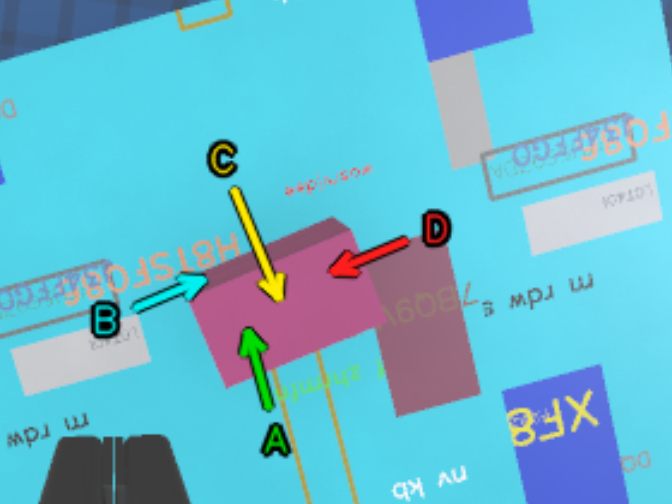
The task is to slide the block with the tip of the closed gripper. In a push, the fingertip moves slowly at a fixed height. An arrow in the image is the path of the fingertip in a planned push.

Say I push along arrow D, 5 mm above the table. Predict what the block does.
It slides along with almost no turn.
